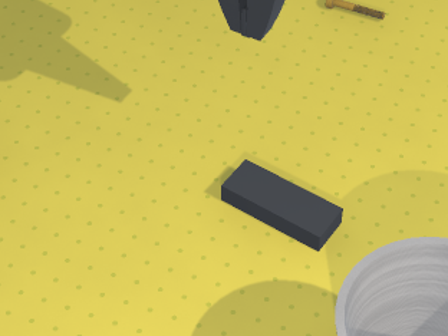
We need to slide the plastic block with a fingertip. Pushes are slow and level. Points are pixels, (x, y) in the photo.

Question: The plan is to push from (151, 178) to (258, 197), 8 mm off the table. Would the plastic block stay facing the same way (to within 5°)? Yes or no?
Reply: Yes

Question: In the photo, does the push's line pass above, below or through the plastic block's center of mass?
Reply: Through it

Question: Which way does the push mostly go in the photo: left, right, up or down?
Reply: right
